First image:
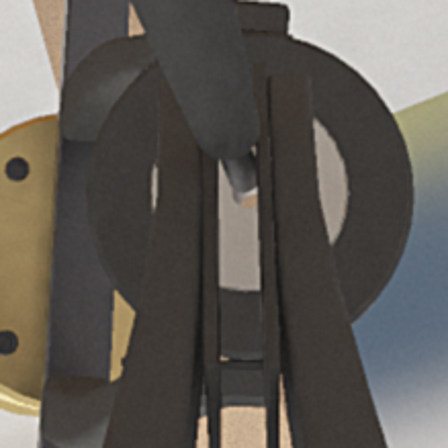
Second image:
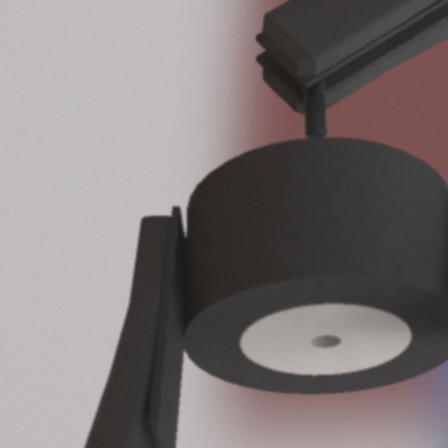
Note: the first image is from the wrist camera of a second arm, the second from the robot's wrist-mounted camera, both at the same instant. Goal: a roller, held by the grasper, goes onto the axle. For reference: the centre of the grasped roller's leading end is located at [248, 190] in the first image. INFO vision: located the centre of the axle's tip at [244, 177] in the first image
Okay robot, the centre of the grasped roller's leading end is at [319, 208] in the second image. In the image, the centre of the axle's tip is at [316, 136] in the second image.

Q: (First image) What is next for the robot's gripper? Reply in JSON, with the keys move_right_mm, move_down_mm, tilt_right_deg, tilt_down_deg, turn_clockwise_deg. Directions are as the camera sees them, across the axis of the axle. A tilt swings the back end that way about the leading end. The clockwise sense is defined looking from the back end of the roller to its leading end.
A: {"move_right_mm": 0.0, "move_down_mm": 0.2, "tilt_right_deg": 0, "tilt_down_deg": 0, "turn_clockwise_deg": 0}
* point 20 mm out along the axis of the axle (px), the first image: [251, 199]
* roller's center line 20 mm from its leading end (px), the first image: [255, 208]
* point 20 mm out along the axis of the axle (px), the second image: [322, 249]
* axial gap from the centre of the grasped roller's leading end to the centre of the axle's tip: 13.0 mm
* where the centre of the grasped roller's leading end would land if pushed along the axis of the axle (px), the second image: [315, 136]
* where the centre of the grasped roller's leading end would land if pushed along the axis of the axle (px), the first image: [244, 176]
